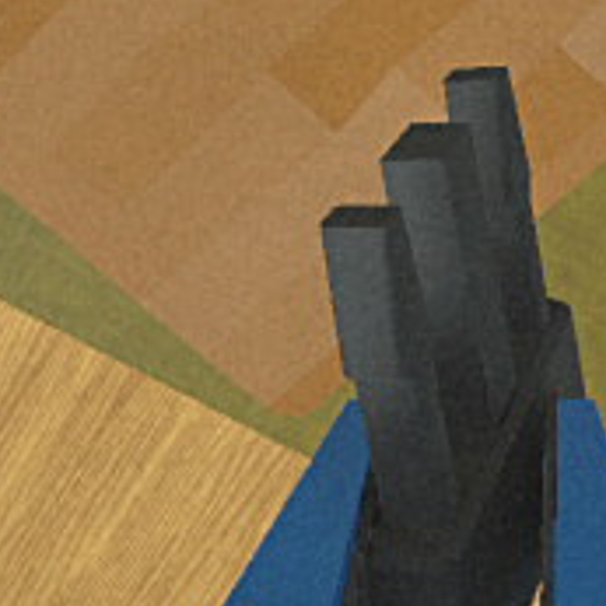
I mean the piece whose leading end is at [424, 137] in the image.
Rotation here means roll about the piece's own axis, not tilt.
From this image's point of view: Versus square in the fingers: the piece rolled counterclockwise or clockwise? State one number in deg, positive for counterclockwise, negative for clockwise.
-15.3
